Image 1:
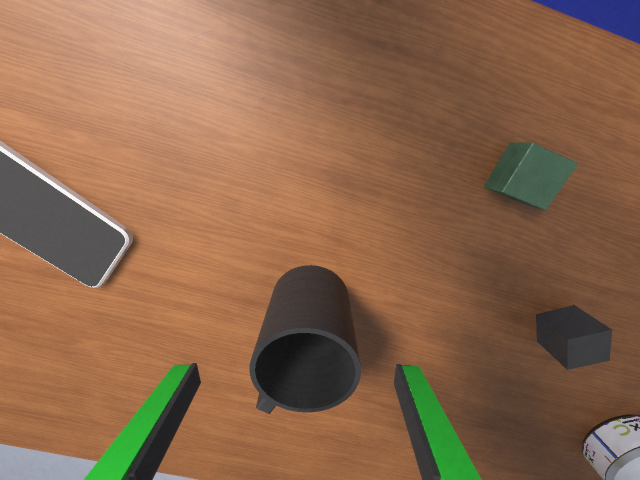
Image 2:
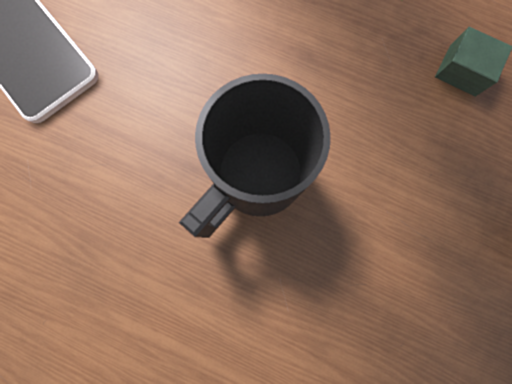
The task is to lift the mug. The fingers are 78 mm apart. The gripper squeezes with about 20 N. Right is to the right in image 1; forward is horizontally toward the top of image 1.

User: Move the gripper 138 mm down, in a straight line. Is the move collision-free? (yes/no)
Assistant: no
